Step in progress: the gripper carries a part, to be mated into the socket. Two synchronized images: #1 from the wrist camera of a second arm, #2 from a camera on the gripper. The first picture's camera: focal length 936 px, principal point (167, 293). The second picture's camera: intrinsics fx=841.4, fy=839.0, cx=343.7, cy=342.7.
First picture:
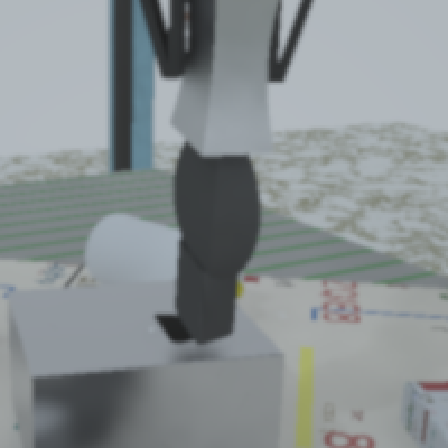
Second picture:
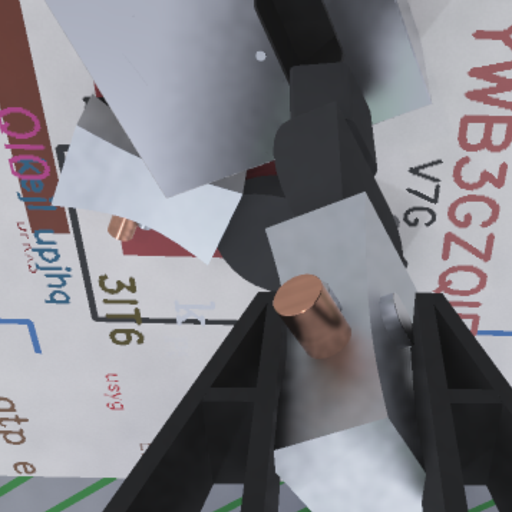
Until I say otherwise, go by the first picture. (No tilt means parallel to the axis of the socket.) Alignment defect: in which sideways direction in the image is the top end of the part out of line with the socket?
Right
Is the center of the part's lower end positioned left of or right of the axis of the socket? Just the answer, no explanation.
right
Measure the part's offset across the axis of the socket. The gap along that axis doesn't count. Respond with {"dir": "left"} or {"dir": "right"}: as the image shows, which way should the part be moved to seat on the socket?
{"dir": "left"}
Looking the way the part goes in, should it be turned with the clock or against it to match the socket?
With it
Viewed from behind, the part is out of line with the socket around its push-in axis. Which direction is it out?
Counterclockwise
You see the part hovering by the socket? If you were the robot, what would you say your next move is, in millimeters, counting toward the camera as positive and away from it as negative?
-10.8 mm
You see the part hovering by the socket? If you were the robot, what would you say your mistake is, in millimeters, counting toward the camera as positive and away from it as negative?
+10.8 mm
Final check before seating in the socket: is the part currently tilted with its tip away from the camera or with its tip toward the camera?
It is tilted with its tip 7° away from the camera.
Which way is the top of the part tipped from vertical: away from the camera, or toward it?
toward
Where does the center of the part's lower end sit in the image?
(205, 325)
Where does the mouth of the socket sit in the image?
(185, 326)
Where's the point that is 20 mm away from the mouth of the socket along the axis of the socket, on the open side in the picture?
(187, 256)
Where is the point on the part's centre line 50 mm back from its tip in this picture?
(219, 139)
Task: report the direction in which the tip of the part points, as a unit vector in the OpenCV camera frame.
[-0.05, 0.89, 0.45]
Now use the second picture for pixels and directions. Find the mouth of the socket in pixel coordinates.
(303, 38)
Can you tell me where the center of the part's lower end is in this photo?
(334, 97)
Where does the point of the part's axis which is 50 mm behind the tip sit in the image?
(346, 262)
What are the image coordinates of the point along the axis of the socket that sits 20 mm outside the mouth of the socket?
(299, 81)
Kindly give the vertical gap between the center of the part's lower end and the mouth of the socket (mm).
4.9 mm
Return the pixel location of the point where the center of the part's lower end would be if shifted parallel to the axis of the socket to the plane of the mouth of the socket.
(334, 87)
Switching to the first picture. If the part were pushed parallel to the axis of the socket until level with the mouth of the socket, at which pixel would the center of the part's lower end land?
(204, 342)
